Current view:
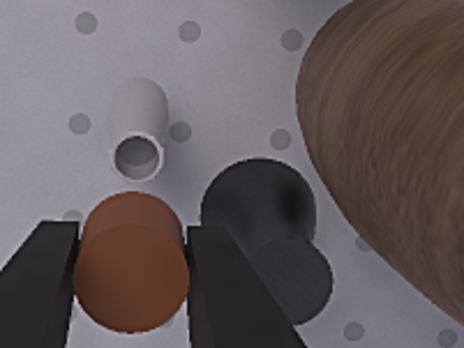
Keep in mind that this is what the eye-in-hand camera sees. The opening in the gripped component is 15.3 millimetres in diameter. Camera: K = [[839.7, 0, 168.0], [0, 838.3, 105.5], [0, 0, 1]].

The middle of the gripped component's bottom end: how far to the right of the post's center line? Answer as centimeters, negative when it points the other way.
0.00
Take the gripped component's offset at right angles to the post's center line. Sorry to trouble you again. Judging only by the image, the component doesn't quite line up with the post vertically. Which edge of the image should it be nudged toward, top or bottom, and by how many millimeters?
Bottom, 1.4 mm
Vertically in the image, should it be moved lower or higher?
Lower
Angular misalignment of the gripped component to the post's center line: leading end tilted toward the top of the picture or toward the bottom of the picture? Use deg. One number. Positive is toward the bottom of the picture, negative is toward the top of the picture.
+1
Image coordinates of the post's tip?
(136, 158)
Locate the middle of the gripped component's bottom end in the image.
(132, 240)
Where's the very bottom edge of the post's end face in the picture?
(136, 184)
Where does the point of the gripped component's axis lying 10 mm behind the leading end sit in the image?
(131, 260)
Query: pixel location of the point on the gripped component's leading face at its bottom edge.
(133, 288)
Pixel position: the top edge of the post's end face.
(136, 131)
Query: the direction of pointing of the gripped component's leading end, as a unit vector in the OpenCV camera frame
[-0.03, -0.19, 0.98]
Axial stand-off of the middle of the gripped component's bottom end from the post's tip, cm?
6.30 cm
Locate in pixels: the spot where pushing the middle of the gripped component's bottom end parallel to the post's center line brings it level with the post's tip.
(136, 152)
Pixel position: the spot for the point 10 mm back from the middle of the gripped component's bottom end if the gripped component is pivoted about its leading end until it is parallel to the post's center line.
(131, 261)
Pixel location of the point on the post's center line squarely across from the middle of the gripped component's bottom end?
(132, 247)
